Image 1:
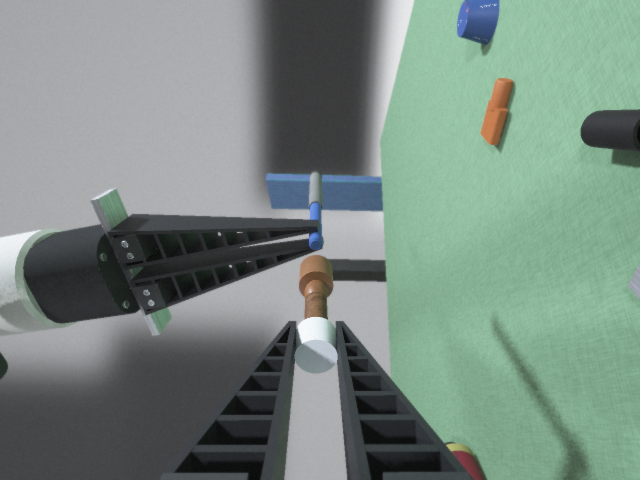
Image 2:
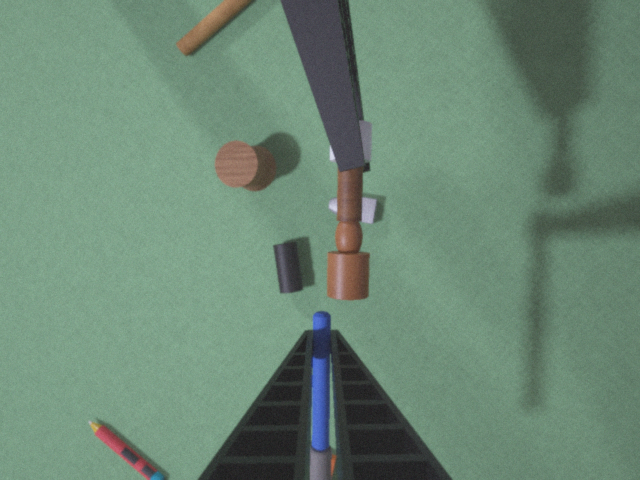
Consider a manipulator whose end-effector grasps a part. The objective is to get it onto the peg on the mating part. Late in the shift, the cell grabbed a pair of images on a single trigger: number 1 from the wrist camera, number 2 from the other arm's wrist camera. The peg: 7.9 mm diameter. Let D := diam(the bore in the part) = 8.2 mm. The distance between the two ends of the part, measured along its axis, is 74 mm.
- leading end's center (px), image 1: [316, 268]
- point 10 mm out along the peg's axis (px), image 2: [322, 290]

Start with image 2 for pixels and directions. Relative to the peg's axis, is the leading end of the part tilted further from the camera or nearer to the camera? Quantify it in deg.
0°
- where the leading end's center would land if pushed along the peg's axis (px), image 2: [347, 313]
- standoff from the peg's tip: 8 mm
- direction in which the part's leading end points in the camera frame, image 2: [-0.02, 1.00, 0.07]

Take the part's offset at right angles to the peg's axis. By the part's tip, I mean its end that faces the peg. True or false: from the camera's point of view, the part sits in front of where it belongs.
True
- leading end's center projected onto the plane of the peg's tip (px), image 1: [316, 262]
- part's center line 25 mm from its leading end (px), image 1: [316, 292]
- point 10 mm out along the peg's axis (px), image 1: [315, 252]
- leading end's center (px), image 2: [347, 296]
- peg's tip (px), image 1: [315, 244]

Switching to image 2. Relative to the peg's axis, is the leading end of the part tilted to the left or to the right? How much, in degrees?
0°
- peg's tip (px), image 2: [322, 312]

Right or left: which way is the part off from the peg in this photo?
It's off to the right.

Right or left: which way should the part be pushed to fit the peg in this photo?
It should be pushed to the left.

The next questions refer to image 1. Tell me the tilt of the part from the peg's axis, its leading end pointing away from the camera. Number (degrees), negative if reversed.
0

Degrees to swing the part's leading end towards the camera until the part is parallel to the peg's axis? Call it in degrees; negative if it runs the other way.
0
